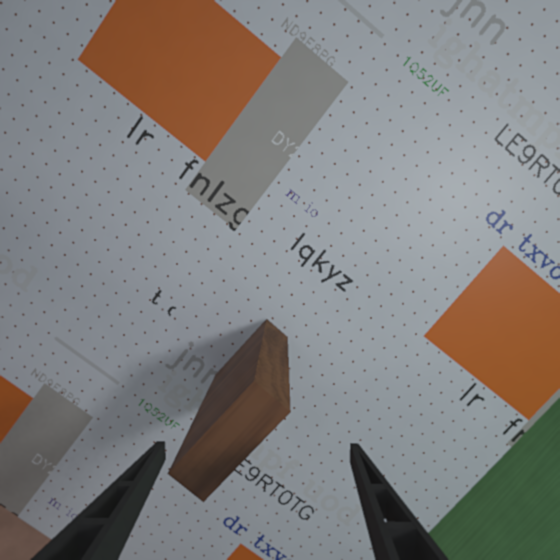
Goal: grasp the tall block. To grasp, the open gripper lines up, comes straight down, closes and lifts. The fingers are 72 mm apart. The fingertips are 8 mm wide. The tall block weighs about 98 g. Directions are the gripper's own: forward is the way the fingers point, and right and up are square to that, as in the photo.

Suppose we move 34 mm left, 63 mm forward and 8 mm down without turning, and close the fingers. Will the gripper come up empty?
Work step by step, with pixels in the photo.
Open fingertips: (145, 393) and (269, 394)
Their height above the table: 76 mm
Way in: a finger hits the tall block at (272, 426).
Answer: Yes.

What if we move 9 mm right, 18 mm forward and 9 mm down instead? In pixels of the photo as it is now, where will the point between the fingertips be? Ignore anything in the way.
(279, 444)

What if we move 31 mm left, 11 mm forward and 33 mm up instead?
(183, 360)
